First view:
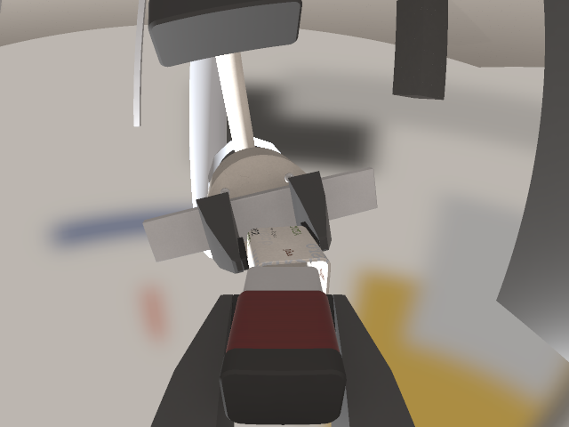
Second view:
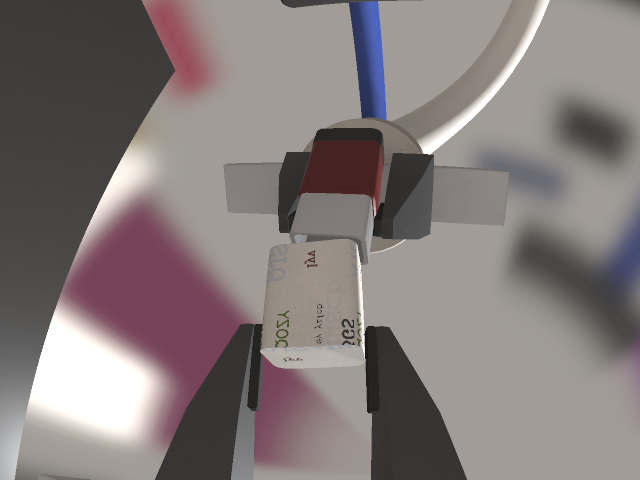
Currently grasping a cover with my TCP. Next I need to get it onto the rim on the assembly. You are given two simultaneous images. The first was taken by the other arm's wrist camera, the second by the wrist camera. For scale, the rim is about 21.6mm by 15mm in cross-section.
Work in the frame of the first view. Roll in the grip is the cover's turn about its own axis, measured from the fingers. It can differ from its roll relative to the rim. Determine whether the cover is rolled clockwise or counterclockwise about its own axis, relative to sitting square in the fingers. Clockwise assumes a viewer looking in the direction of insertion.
counterclockwise

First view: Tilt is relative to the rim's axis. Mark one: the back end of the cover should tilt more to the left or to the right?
right

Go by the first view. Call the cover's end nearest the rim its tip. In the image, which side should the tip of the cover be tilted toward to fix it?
Left

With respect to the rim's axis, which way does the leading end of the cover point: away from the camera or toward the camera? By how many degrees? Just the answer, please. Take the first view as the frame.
away, 1°

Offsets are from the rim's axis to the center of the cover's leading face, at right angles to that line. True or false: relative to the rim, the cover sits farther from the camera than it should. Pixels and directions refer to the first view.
True

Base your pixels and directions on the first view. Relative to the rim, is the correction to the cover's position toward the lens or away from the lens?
Toward the lens

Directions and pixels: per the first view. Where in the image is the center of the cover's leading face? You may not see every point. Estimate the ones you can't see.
(293, 285)

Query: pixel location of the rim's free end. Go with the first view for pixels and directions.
(282, 288)

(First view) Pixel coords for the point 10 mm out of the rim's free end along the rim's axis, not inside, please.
(282, 273)

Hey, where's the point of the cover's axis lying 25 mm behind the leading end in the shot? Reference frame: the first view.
(279, 252)

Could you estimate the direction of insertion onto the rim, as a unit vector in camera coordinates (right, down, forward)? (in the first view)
[0.00, 0.30, -0.96]

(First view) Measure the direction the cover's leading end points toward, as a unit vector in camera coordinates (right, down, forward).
[0.18, 0.30, -0.94]

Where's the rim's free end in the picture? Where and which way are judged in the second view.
(329, 249)

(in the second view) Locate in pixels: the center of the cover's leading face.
(316, 258)

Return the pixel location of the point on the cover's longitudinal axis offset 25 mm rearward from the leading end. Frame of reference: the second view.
(314, 342)

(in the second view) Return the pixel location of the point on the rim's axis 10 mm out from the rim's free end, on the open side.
(323, 280)

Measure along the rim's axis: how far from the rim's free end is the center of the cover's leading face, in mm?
3.1 mm

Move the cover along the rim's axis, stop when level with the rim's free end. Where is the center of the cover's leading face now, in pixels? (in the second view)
(318, 249)

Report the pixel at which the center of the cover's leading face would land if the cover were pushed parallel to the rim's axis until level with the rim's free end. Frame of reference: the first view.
(293, 290)
